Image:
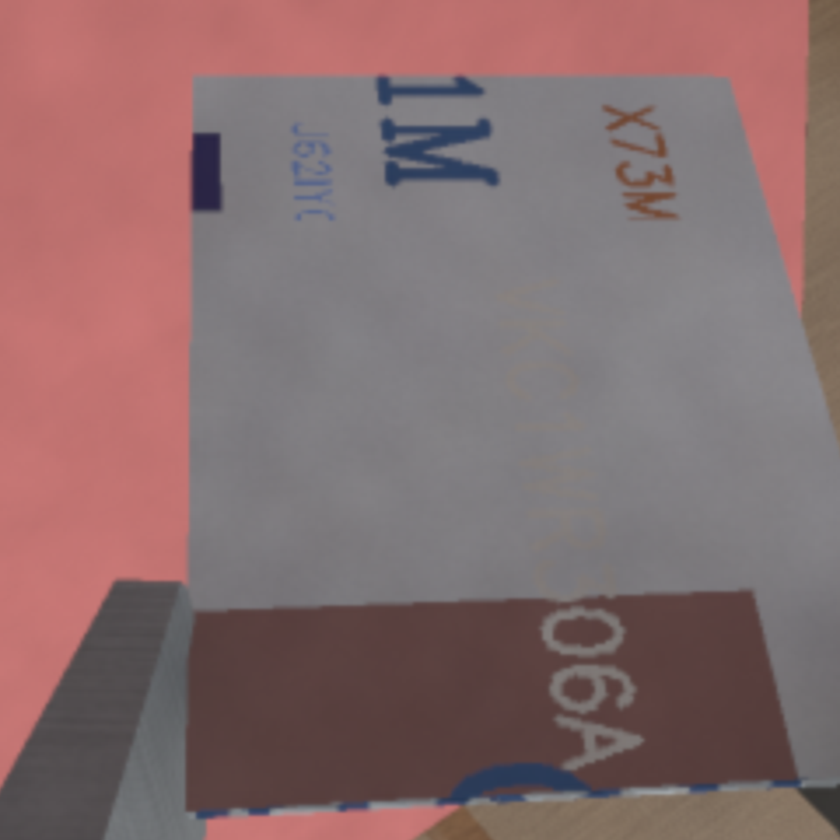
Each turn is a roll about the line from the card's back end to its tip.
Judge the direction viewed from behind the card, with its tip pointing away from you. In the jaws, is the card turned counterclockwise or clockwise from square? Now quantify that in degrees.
clockwise, 5°
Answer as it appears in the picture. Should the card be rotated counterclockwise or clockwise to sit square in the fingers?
counterclockwise
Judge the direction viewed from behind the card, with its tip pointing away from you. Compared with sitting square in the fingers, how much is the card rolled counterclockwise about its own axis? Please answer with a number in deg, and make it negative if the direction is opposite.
-5
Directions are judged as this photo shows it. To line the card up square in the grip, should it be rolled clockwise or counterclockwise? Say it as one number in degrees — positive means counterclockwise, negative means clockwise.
5
